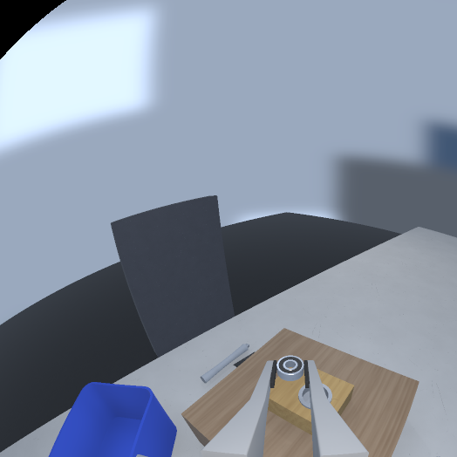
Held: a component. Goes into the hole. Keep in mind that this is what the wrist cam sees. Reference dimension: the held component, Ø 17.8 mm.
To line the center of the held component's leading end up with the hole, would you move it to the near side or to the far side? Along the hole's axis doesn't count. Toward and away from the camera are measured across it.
Near side

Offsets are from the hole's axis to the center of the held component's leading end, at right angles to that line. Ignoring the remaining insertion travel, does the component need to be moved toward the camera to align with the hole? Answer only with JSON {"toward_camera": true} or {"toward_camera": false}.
{"toward_camera": true}

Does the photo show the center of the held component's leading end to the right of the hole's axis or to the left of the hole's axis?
Left

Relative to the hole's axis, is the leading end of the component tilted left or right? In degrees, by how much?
0°

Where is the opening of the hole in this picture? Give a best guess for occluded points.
(315, 394)

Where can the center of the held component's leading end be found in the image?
(290, 370)

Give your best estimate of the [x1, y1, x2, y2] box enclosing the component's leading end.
[277, 361, 304, 381]

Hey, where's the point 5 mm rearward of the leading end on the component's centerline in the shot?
(290, 365)

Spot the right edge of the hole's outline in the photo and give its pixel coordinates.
(328, 394)

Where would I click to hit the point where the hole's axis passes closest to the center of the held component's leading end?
(316, 378)

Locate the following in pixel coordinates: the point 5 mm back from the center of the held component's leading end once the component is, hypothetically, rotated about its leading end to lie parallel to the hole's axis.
(290, 365)

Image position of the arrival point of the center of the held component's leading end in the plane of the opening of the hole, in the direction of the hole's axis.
(291, 387)
